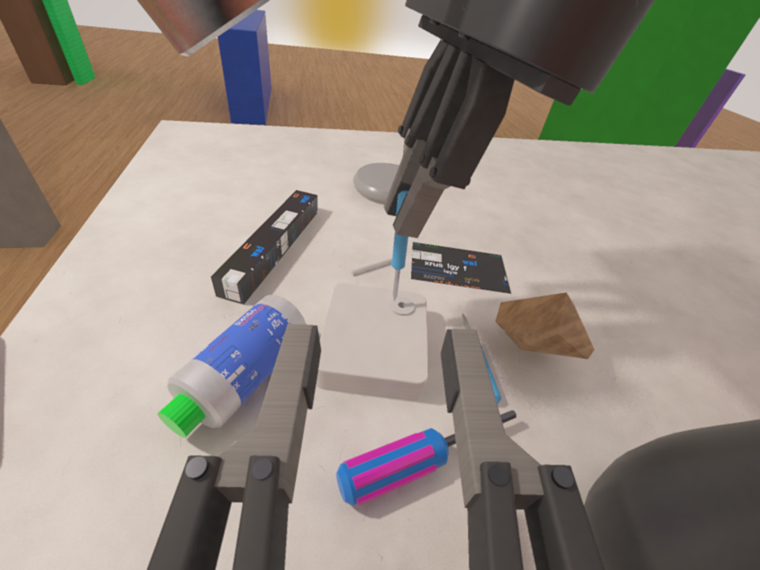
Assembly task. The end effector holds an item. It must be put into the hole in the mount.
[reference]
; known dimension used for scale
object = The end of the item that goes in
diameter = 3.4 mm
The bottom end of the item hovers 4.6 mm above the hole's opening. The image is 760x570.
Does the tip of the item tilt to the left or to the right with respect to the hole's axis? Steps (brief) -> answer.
Tip at (394, 301)
50 mm back along its center line: (401, 232)
If it were straight, that would be at (406, 241)
The difference has a component of 6.5 px to the left
At about 1.67 px/mm, that's 6.5 / 1.67 = 3.9 mm
Its back end leans asin(3.9 / 50) = 4° that way, so its tip points to the right
=> right
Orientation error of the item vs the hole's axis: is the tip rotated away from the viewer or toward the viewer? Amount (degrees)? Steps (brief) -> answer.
Tip at (394, 301)
50 mm back along its center line: (401, 232)
If it were straight, that would be at (406, 241)
The difference has a component of 10.1 px away from the viewer
At about 0.94 px/mm, that's 10.1 / 0.94 = 10.7 mm
Its back end leans asin(10.7 / 50) = 12° that way, so its tip points toward the viewer
=> 12 degrees toward
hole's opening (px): (402, 304)
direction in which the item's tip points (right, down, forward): [-0.07, 0.87, 0.49]
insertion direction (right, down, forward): [-0.11, 0.73, 0.67]
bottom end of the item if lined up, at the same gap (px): (403, 300)
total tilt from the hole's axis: 13 degrees
